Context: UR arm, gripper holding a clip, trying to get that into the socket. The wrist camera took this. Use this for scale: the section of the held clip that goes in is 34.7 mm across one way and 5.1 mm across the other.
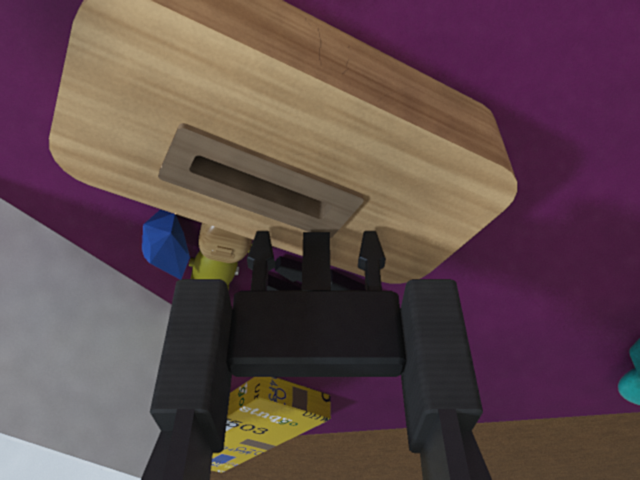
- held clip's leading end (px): [316, 236]
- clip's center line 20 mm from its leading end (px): [316, 301]
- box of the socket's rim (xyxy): [187, 153, 333, 220]
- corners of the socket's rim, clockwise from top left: [196, 153], [333, 206], [322, 220], [187, 171]
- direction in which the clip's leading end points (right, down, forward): [0.00, -0.76, 0.65]
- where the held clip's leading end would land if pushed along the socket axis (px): [316, 233]
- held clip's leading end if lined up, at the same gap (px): [262, 192]
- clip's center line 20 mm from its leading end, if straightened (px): [316, 301]
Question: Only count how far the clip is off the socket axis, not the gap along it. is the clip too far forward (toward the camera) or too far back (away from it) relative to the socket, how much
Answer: too far back, 15.5 mm
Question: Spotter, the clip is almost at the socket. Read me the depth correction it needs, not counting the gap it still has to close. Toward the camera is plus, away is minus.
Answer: +15.5 mm
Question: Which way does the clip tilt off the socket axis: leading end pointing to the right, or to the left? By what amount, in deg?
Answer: 0°
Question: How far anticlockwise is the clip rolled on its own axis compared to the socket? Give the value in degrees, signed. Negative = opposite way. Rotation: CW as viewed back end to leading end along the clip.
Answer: 28
